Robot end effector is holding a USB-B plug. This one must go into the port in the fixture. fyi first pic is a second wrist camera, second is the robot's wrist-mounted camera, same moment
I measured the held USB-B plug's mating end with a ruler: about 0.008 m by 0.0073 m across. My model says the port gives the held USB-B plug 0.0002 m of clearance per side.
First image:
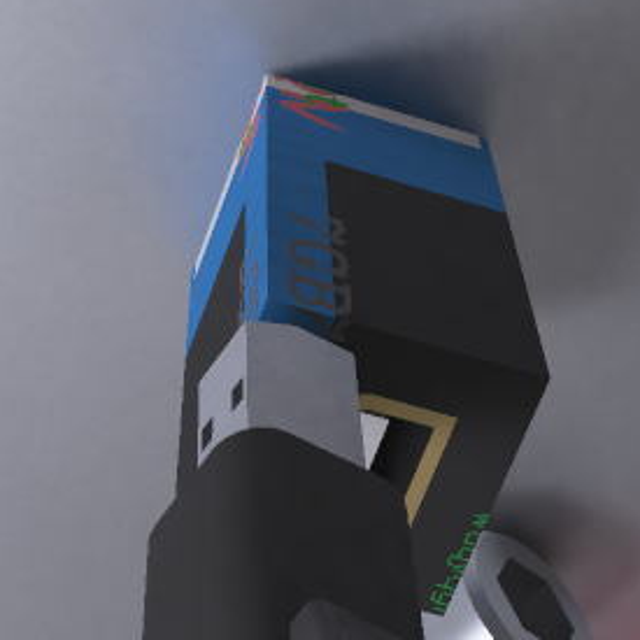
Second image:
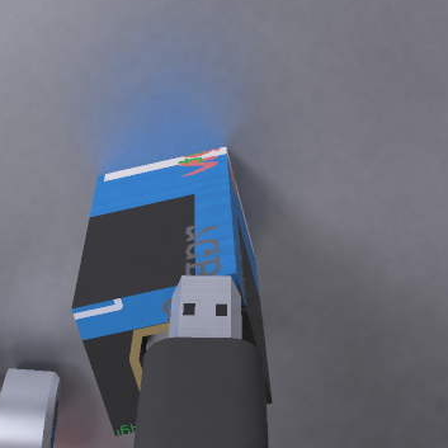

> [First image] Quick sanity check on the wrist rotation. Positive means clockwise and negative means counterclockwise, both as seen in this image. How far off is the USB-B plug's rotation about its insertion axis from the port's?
13.4°
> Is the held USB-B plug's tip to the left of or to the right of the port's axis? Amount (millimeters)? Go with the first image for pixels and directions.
Left, 5.4 mm
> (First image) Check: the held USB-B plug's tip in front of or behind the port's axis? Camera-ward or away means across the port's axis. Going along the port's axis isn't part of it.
In front
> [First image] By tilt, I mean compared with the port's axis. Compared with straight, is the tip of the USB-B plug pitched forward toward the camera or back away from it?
The tip is pitched forward toward the camera.
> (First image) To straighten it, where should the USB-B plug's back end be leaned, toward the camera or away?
It should be leaned toward the camera.
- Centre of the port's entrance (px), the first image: (358, 463)
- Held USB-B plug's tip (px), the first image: (271, 372)
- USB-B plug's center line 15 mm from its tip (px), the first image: (278, 565)
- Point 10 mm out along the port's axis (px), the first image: (368, 581)
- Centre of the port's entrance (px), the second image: (173, 357)
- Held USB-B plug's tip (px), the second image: (206, 300)
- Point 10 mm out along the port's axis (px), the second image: (172, 422)
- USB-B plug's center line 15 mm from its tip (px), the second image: (203, 405)
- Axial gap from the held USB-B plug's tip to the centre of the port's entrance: 1.6 mm
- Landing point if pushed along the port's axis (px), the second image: (206, 291)
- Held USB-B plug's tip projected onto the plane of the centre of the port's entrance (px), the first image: (271, 356)
